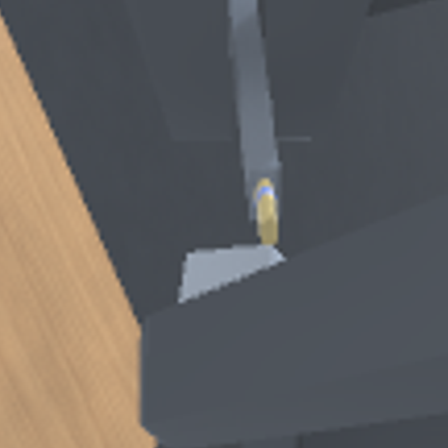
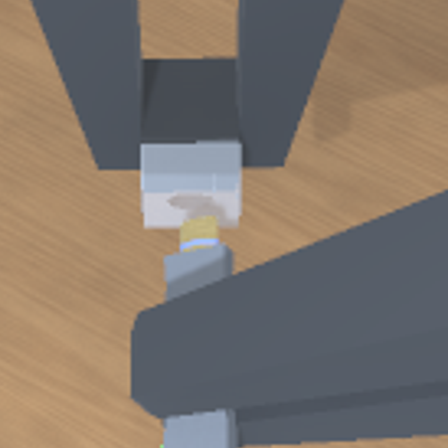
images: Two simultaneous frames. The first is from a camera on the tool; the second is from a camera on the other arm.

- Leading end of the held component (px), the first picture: (269,232)
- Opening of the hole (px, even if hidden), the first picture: (255,279)
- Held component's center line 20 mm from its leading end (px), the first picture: (250,85)
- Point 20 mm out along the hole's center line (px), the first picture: (280,117)
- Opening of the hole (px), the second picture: (191,201)
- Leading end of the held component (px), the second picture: (198,221)
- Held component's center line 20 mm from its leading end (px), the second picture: (199,361)
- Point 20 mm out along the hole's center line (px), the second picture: (192,316)
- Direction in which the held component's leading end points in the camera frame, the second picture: [-0.01, -0.96, 0.27]
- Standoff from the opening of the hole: 4.9 mm
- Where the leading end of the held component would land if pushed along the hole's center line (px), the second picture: (198,194)
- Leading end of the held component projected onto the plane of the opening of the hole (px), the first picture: (263,273)

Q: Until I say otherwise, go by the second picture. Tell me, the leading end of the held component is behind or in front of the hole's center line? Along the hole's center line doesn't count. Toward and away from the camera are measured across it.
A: In front

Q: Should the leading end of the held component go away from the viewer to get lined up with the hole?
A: Yes

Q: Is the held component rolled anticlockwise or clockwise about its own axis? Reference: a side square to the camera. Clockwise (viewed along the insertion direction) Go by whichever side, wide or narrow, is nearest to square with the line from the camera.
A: Anticlockwise

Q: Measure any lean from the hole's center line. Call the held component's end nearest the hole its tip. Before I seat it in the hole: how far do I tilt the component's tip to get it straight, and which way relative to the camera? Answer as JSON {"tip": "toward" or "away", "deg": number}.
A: {"tip": "away", "deg": 15}

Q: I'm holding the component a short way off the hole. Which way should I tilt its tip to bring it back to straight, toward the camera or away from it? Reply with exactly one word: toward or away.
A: away

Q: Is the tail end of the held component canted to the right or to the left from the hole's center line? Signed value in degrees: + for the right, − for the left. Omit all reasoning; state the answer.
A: -1

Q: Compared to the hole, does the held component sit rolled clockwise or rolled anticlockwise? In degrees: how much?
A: 24 deg anticlockwise

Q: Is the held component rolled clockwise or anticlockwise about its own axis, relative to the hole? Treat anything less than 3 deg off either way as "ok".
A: Anticlockwise

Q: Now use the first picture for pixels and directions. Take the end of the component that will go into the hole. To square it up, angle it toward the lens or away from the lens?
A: Away from the lens
